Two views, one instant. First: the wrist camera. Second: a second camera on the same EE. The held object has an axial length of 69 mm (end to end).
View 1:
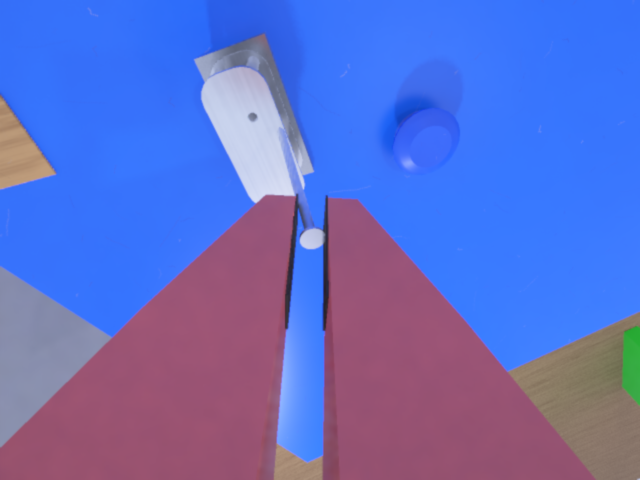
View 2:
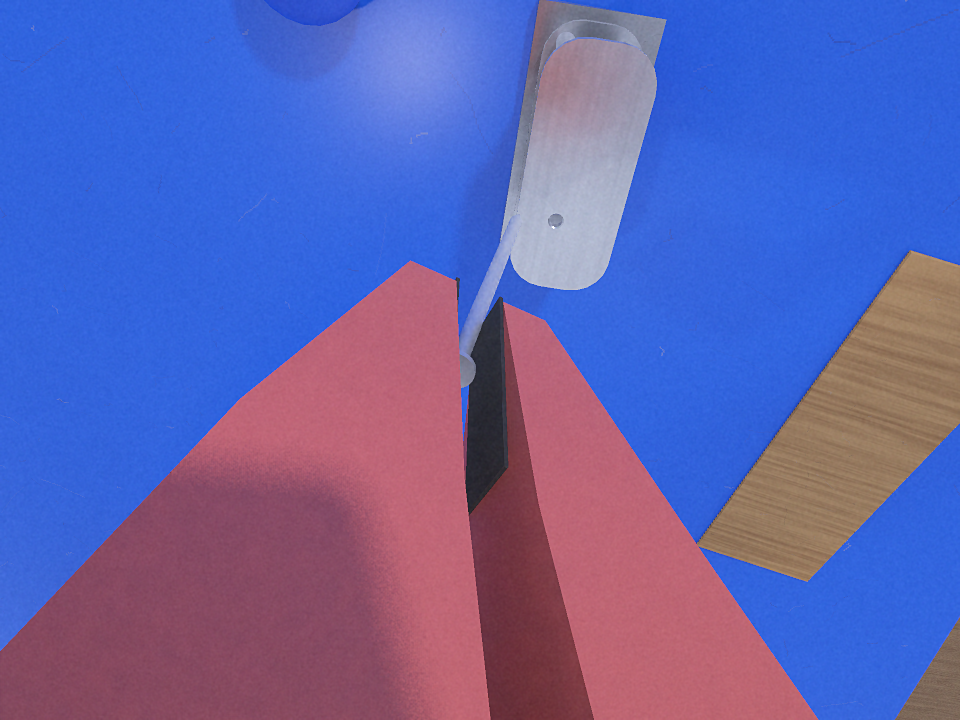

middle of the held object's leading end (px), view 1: (279, 127)
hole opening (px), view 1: (252, 117)
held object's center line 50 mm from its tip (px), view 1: (300, 197)
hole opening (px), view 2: (555, 221)
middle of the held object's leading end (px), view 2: (518, 214)
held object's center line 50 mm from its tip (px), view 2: (478, 311)
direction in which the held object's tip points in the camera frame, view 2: [0.19, -0.53, 0.83]
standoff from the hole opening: 8.7 mm
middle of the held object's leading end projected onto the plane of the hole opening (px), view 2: (520, 200)
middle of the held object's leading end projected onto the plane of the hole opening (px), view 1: (279, 118)
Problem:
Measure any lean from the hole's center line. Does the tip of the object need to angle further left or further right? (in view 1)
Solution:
Further right
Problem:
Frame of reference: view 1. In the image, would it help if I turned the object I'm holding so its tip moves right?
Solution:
Yes
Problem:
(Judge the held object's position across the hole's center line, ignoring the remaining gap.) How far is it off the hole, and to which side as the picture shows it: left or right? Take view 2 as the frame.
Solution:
9.2 mm to the left
